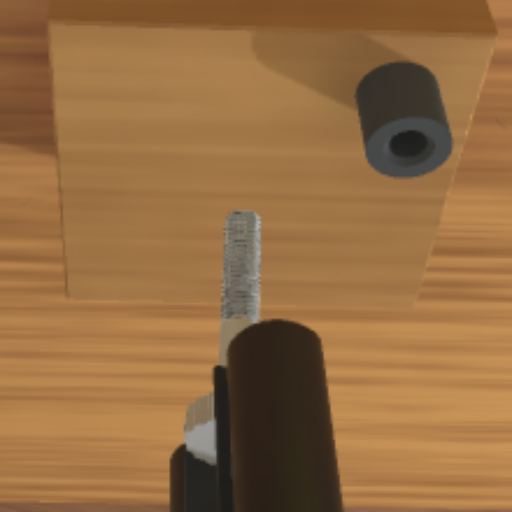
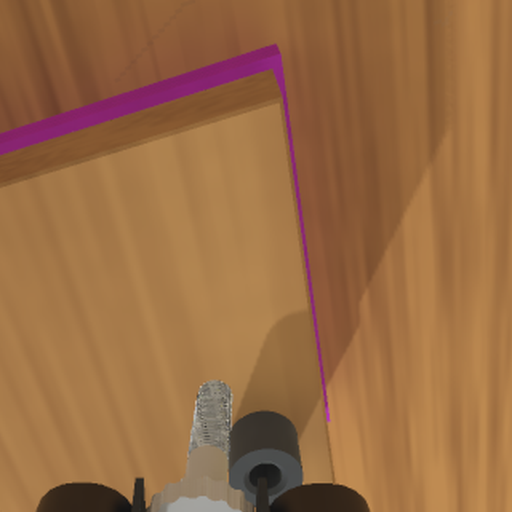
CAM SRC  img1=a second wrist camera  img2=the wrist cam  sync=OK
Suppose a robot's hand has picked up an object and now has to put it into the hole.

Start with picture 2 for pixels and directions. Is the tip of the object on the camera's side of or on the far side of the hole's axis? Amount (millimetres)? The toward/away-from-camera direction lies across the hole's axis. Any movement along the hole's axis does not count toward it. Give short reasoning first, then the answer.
Picture 2: tip at (215, 395), hole at (265, 479)
Picture 1: tip at (243, 219), hole at (409, 148)
Let g be the gap along the axis, d the offset away from picture 2's camera, and s the offset to the right in picture 2
s ≈ -7.1 mm
In picture 2 it looks -12.3 mm out along the axis: 0.6 g + 0.8 d + 0.04 s = -12.3
In picture 1 it looks -24.0 mm across the axis (right is positive): 0.89 d + 0.46 s = -24.0
Solving: g = 11.0 mm, d = -23.3 mm
So: Camera's side, 23.3 mm
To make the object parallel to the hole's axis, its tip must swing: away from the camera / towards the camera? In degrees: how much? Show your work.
If it were straight, the object would be seen about 30° from end-on
It's seen about 27° from end-on
Its back end leans 30 - 27 = 3° towards the camera, so its tip points away from the camera
So: Towards, 3°
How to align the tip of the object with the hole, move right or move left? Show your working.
Tip at (215, 395), hole at (265, 479)
Gap along the axis ≈ 11.2 mm
Pushed straight in, it lands at (215, 357)
Its miss has a component of 44.5 px left
Scale that way ≈ 6.31 px/mm
Offset = 44.5 / 6.31 = 7.1 mm
So: Right
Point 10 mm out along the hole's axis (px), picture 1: (420, 200)
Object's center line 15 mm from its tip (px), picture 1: (240, 312)
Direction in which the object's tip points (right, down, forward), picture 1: [0.06, -0.69, 0.73]
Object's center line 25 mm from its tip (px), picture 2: (203, 499)
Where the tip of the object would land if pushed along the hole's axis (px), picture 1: (240, 160)
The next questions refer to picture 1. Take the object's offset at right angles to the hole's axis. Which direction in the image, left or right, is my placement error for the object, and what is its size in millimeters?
Left, 24.4 mm
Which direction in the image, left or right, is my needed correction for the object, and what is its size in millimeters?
Right, 24.4 mm
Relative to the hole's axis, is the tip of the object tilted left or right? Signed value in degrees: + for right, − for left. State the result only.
4
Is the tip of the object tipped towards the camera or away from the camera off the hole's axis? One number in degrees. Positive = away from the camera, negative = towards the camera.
-1
